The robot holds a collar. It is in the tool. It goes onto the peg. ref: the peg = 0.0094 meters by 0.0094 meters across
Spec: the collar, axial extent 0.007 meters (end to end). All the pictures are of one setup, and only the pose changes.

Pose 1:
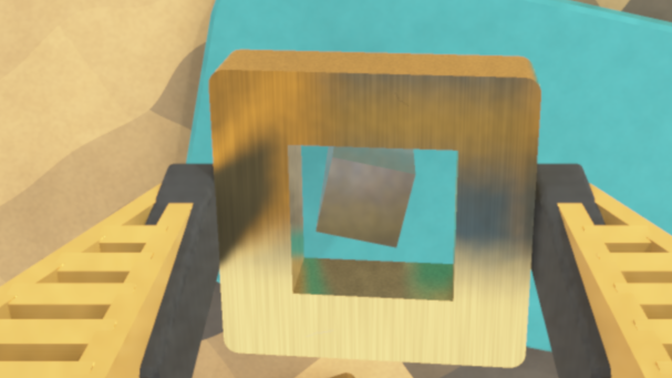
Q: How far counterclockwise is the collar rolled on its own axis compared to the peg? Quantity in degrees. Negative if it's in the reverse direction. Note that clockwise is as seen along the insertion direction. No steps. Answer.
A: 13

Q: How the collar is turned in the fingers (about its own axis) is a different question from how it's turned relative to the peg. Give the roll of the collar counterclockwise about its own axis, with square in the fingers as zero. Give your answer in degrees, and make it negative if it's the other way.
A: 0

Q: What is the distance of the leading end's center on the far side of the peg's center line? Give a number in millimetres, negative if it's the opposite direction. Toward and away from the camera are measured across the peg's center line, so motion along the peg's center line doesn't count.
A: -3.3

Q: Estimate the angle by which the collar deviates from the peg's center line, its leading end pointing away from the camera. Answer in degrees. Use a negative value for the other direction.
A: 1

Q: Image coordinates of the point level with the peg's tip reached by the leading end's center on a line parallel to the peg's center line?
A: (378, 176)

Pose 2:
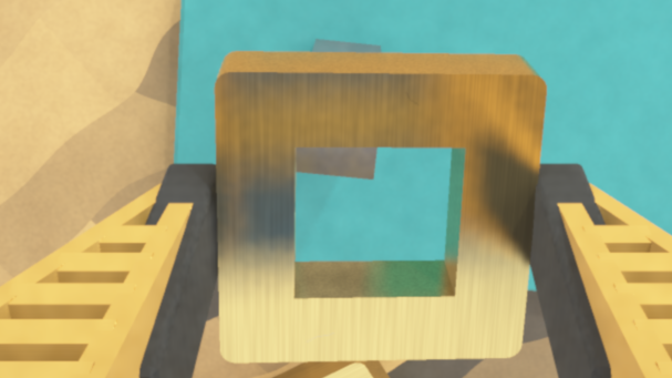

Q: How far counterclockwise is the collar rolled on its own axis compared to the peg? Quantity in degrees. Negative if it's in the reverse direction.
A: 4

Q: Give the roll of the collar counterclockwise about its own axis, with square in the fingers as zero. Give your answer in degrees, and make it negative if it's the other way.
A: -2

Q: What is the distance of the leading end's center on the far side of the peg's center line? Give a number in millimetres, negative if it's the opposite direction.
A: 2.7

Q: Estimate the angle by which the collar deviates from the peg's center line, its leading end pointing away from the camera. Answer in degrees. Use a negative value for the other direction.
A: -1

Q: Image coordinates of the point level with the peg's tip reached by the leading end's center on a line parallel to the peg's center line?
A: (373, 162)

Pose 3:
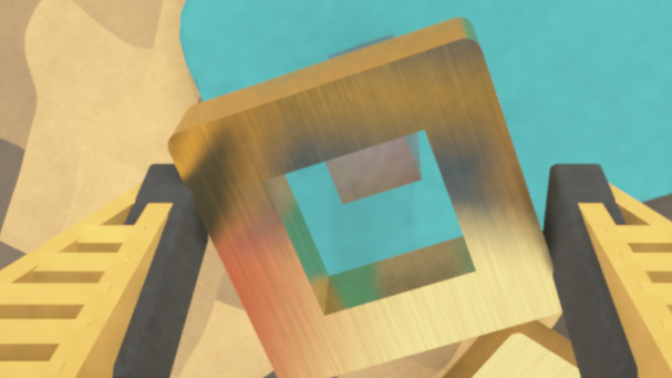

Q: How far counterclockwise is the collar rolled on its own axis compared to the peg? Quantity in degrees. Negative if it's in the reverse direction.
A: 0

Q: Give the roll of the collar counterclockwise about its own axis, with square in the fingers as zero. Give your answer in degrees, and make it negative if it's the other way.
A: 20

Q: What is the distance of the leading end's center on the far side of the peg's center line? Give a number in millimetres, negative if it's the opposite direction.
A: 2.0

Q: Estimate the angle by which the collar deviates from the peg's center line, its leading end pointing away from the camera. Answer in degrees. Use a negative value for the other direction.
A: 0

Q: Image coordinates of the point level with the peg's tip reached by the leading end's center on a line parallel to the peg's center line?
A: (374, 173)

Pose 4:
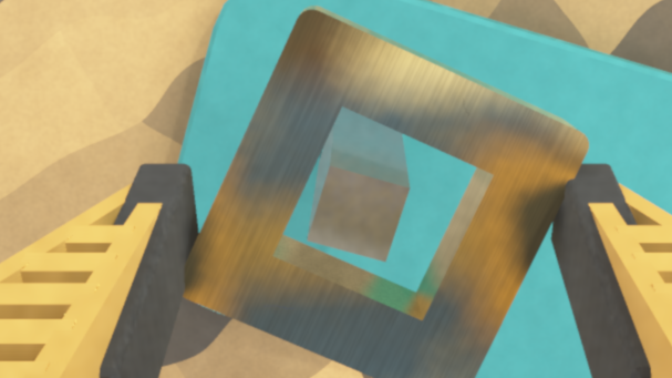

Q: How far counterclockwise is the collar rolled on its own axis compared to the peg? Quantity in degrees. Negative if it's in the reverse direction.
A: -8

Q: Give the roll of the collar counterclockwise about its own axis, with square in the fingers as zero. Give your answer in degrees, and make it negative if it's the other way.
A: -25

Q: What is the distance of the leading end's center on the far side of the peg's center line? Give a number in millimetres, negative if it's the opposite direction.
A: -4.3

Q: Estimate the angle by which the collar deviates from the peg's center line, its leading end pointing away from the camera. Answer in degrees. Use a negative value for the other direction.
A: 6

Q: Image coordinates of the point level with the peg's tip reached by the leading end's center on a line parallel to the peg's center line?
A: (378, 178)

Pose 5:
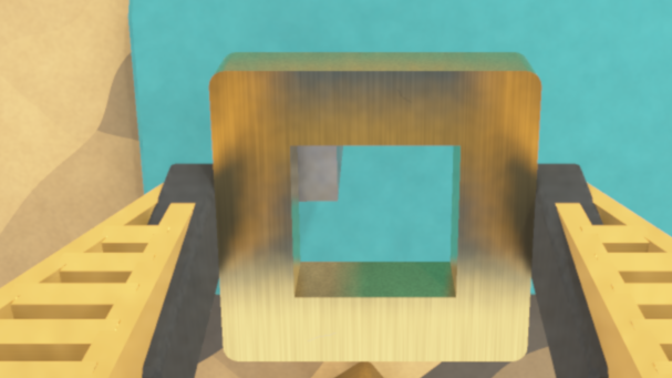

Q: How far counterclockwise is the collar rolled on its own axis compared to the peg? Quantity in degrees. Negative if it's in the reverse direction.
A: 0

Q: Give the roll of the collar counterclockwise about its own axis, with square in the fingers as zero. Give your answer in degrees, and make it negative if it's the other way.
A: 0

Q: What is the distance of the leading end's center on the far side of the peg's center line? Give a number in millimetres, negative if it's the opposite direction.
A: 2.2

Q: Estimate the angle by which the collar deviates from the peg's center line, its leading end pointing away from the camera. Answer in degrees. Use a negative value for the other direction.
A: 0

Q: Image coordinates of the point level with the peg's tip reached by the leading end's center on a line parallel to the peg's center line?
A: (375, 189)

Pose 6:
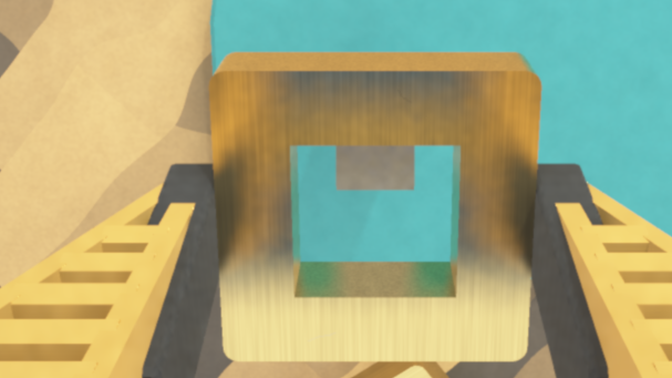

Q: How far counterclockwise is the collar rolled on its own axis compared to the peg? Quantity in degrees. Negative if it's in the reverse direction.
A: 0

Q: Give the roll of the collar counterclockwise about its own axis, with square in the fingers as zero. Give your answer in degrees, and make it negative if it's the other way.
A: 0

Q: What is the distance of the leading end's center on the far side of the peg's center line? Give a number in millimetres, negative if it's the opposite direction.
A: 0.0

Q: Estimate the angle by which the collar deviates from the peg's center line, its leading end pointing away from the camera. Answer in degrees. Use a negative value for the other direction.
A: 0

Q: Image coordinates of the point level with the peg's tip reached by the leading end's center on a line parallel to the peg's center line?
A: (375, 153)
